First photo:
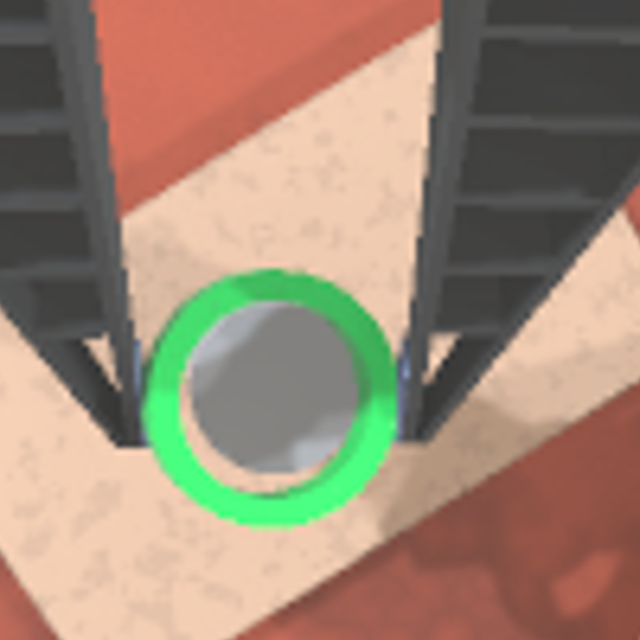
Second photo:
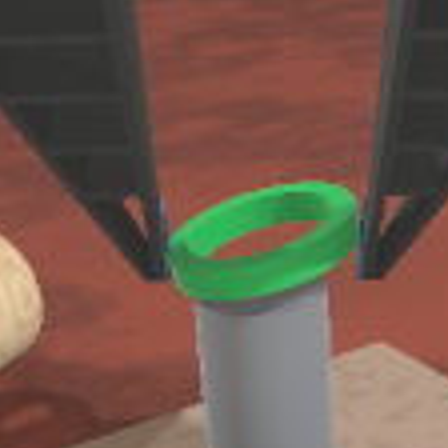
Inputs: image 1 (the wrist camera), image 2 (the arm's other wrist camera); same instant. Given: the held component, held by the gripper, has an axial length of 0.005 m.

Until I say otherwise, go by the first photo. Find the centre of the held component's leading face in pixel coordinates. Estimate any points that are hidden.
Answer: [265, 396]

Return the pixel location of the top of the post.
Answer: [276, 389]

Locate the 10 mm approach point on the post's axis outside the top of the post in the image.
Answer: [281, 400]

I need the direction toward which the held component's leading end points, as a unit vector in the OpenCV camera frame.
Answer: [-0.25, -0.19, 0.95]

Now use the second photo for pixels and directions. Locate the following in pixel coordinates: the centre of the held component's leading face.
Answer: [268, 253]

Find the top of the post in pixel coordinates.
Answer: [260, 288]

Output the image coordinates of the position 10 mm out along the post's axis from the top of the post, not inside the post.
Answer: [255, 226]

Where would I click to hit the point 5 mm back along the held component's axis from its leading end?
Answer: [259, 224]

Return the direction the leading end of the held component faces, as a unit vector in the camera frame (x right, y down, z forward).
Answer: [0.27, 0.84, 0.47]

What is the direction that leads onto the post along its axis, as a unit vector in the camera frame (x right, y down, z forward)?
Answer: [0.07, 0.89, 0.46]

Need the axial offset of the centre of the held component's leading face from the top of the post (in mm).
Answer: 5.5 mm

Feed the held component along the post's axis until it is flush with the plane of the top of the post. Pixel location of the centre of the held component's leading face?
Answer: [270, 287]

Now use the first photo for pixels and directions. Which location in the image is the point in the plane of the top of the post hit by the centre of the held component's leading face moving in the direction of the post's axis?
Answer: [262, 390]

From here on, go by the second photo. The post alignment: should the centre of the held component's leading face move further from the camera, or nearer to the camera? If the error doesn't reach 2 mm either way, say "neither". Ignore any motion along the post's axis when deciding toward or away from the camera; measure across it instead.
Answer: neither

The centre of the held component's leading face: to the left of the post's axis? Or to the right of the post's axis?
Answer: right

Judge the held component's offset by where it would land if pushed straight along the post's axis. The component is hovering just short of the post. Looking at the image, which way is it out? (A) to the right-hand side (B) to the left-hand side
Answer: A

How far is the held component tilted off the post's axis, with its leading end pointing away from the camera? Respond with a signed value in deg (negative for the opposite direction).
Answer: 2
